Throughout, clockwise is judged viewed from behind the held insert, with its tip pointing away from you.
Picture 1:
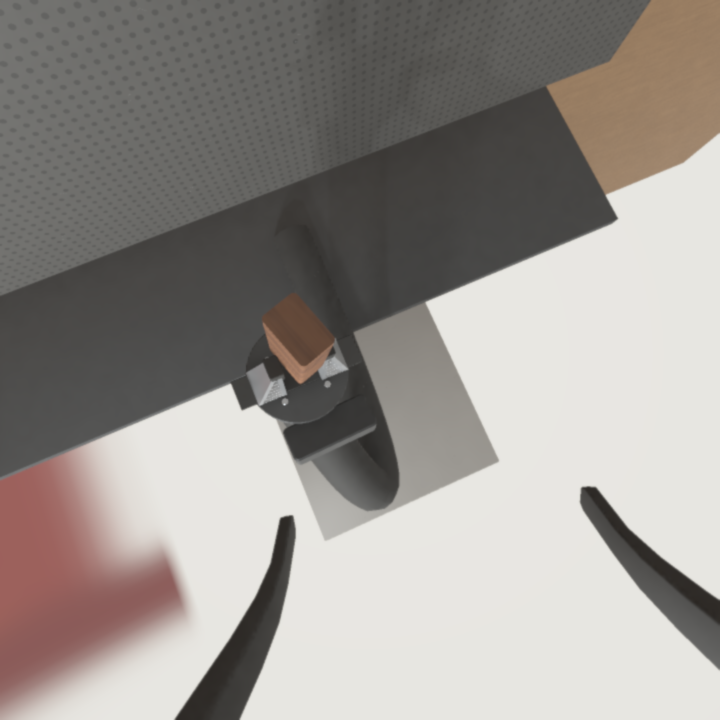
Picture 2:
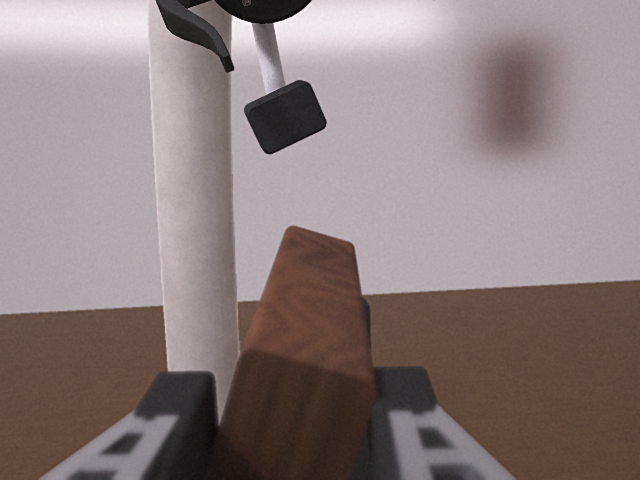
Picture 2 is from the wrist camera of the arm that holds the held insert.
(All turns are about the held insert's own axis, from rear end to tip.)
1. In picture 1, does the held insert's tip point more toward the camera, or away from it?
toward

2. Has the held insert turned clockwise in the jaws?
yes
